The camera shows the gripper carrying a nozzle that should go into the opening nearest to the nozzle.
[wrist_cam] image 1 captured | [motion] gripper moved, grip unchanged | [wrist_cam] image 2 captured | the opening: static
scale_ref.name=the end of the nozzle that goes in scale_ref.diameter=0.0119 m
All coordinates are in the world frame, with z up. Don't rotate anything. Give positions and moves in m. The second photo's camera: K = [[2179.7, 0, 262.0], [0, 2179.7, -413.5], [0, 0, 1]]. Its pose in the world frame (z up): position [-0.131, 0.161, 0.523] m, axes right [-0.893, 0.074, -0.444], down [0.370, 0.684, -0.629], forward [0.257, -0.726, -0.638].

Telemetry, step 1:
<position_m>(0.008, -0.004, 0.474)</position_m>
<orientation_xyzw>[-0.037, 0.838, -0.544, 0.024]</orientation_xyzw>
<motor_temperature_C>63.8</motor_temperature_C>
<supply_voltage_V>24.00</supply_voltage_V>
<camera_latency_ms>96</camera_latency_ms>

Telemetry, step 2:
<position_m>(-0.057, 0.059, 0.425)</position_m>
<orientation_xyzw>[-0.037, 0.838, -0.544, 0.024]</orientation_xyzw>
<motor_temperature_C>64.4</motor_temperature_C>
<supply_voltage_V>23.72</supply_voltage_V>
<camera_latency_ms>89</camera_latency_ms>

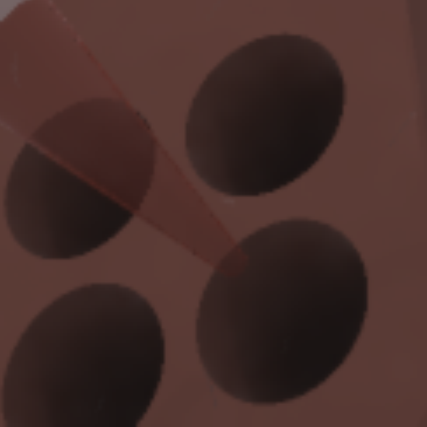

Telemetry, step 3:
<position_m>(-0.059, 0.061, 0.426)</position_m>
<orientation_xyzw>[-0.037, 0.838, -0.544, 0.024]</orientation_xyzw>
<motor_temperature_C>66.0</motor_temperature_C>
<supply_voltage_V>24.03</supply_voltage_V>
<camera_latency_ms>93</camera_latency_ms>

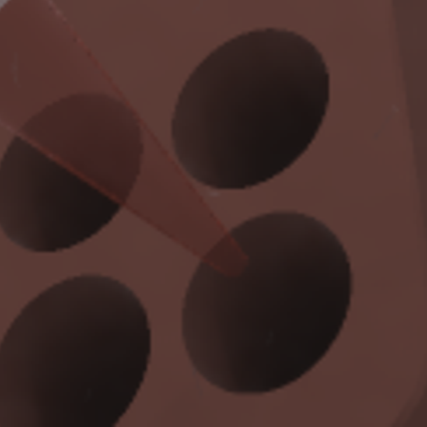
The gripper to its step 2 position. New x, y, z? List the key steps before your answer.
Now at (-0.059, 0.061, 0.426)
Move by (0.002, -0.002, -0.001)
x: -0.059 + 0.002 = -0.057
y: 0.061 - 0.002 = 0.059
z: 0.426 - 0.001 = 0.425
Answer: (-0.057, 0.059, 0.425)

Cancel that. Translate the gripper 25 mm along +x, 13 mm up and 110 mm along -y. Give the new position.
(-0.034, -0.049, 0.439)
